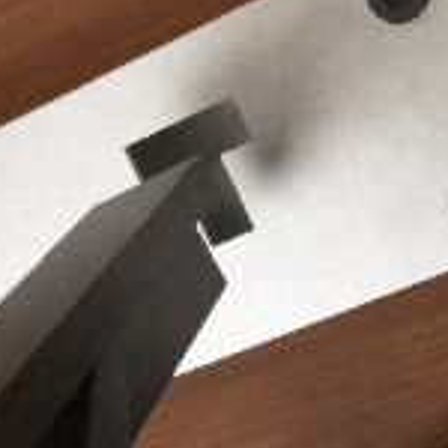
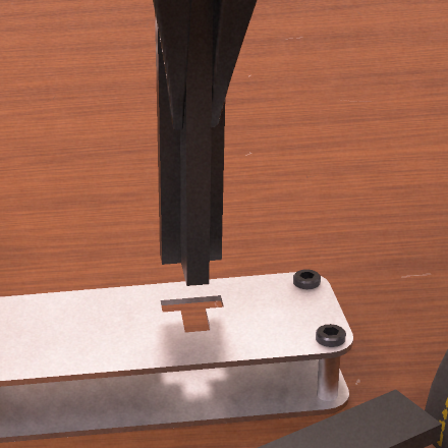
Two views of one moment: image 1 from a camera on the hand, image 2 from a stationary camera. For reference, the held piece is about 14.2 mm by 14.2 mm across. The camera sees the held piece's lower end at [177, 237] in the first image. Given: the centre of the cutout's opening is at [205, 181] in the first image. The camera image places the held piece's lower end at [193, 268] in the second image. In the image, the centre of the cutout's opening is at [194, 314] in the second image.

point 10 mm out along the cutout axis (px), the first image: [180, 204]
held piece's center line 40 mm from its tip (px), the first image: [58, 396]
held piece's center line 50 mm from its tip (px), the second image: [194, 65]
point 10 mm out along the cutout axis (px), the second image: [193, 279]
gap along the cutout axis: 14.6 mm
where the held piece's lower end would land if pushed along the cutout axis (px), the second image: [195, 319]
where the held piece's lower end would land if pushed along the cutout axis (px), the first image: [214, 201]
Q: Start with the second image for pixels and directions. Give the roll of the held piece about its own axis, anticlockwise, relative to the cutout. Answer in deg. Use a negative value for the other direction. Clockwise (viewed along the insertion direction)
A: 1
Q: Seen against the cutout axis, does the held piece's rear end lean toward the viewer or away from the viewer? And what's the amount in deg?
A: toward, 3°
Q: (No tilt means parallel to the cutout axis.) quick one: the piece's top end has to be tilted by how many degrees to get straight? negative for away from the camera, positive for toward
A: -3°
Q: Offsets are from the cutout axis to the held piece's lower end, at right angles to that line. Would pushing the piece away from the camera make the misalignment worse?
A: No
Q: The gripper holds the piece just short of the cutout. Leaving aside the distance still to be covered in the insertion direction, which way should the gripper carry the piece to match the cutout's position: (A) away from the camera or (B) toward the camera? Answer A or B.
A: A
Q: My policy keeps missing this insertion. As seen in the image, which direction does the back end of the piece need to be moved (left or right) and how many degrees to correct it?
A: Left, 2 degrees
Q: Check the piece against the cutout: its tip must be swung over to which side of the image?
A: Right
